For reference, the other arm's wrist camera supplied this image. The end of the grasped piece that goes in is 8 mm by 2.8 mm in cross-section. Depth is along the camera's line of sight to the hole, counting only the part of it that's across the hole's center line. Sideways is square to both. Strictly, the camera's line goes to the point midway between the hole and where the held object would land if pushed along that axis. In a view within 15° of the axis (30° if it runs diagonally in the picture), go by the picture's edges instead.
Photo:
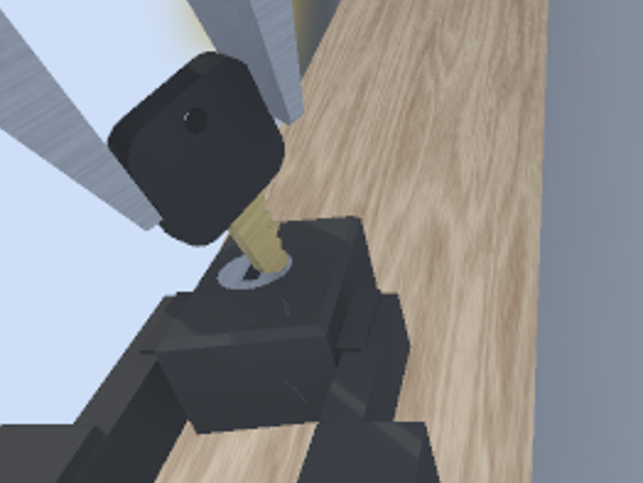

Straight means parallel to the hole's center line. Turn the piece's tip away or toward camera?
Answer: toward
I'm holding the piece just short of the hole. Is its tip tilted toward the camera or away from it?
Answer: Away from the camera.
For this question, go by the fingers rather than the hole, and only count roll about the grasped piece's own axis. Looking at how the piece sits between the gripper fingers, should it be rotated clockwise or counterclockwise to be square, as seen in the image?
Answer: Clockwise
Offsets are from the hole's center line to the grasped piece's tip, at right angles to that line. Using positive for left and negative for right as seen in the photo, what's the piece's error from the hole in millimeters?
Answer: -4.4 mm
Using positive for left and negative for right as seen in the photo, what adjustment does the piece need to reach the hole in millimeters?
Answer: +4.4 mm
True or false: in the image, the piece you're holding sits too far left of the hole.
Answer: False
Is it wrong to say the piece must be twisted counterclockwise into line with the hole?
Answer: No
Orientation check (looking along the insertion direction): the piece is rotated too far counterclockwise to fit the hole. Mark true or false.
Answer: False
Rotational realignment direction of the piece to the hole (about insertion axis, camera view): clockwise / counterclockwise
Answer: counterclockwise
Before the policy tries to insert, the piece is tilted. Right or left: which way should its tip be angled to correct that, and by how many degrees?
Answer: Left, 8.6 degrees
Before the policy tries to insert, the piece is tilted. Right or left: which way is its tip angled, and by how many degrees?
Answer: Right, 8.6 degrees
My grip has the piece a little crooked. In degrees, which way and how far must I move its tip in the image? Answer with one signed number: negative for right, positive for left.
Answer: 8.6°
